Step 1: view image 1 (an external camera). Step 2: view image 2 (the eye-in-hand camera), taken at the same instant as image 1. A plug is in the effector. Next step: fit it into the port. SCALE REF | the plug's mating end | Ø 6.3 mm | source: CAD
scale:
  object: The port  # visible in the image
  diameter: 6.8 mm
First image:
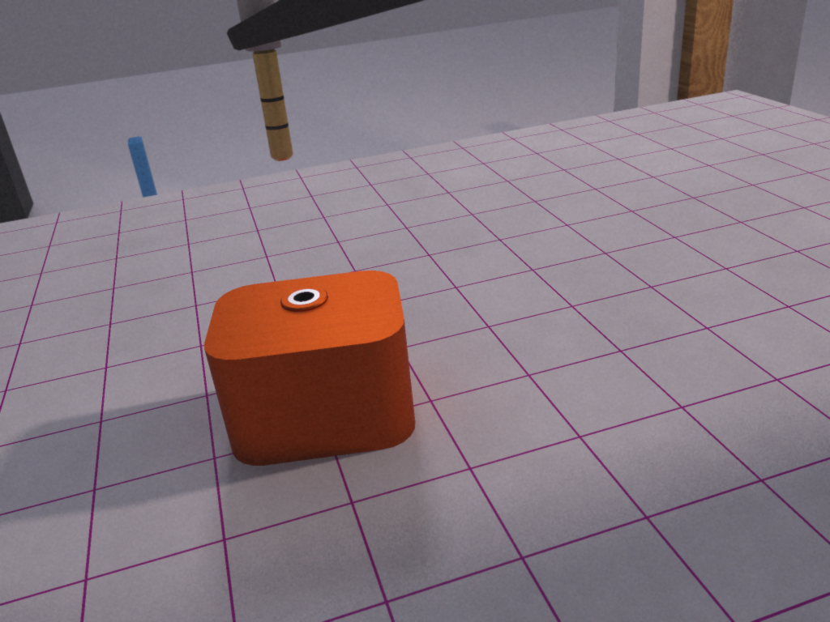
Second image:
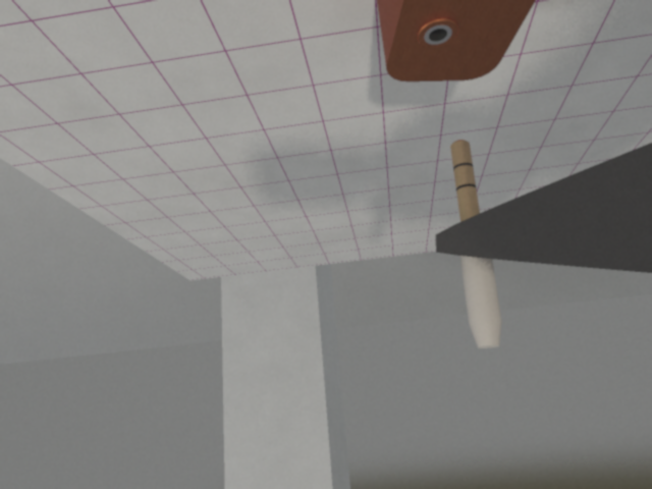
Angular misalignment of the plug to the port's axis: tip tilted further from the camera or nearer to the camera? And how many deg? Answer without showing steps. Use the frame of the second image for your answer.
1 degree further
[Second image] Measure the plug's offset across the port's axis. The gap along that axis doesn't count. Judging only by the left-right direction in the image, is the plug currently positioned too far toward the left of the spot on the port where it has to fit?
No
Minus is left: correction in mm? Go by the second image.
-0.6 mm
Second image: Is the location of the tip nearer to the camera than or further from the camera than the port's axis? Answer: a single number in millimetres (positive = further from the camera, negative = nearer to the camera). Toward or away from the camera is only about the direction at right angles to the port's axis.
-1.0
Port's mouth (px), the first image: (303, 296)
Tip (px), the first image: (282, 158)
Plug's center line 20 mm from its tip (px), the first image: (270, 86)
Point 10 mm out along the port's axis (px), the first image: (298, 268)
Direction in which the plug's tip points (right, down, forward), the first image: [0.08, 0.88, 0.46]
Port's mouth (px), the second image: (438, 34)
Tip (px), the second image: (459, 142)
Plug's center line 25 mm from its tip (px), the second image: (469, 212)
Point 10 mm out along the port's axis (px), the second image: (442, 57)
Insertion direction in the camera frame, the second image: [-0.09, -0.94, 0.32]
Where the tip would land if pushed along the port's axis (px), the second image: (439, 32)
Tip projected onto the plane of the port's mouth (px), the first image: (307, 296)
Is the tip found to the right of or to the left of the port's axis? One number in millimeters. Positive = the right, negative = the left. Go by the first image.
1.1
